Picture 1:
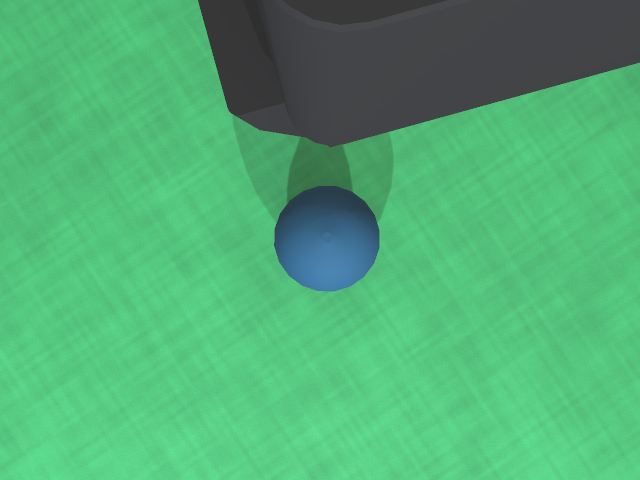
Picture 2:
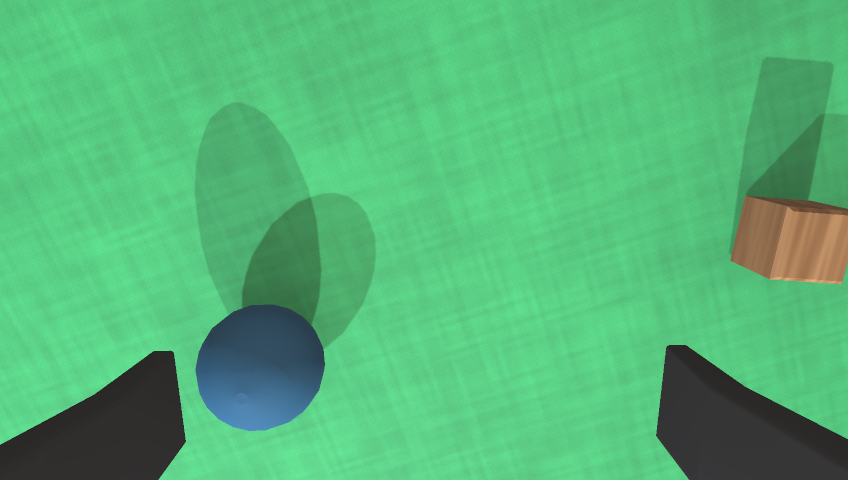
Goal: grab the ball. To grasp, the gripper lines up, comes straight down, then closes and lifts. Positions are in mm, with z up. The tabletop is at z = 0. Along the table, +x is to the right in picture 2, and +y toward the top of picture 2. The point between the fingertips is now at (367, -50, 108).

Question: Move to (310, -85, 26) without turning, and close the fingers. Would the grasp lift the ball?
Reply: Yes

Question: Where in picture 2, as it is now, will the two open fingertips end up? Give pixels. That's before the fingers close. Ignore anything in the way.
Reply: (138, 363) and (401, 360)

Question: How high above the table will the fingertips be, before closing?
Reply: 26 mm
